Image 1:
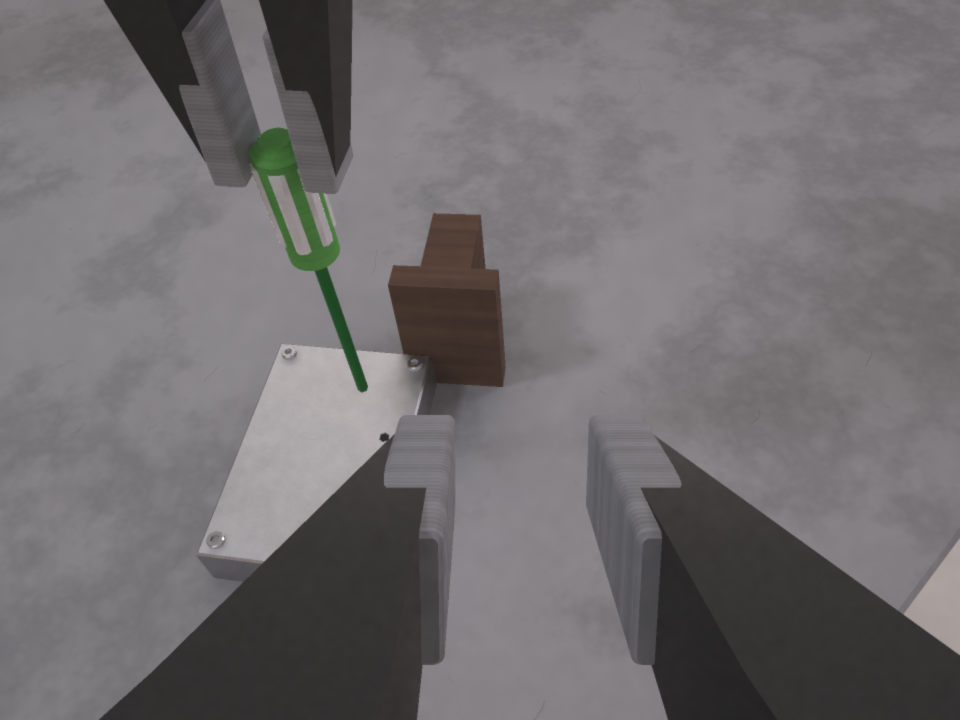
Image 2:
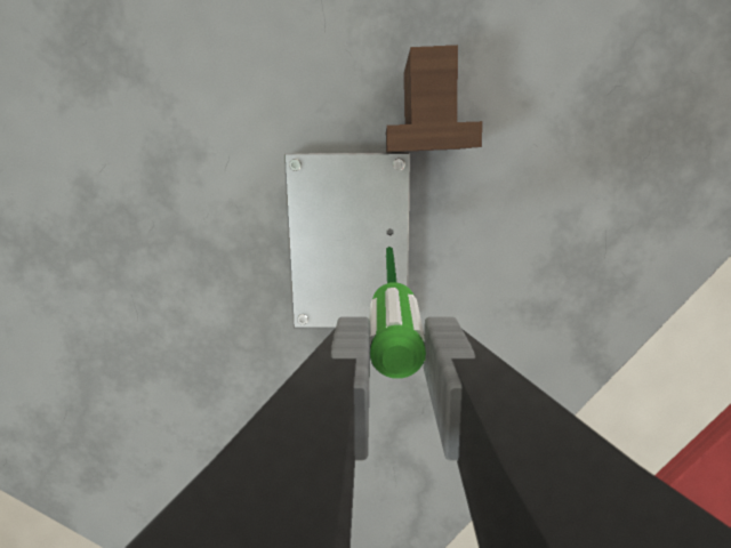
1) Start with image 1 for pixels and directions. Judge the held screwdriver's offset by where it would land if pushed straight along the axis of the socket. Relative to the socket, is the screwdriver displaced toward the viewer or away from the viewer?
Toward the viewer

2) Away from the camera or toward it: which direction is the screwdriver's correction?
Away from the camera.

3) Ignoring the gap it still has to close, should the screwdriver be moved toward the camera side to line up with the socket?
No

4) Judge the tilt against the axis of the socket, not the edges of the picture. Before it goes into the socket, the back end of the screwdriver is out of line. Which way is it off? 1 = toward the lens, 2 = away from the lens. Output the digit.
1

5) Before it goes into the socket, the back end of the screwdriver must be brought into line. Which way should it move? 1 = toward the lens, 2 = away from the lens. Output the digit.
2

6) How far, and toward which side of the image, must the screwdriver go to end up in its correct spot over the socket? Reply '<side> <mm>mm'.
right 2.0mm

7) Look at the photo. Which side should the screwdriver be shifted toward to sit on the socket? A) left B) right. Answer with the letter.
B

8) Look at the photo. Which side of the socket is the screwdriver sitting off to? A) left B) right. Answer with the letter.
A
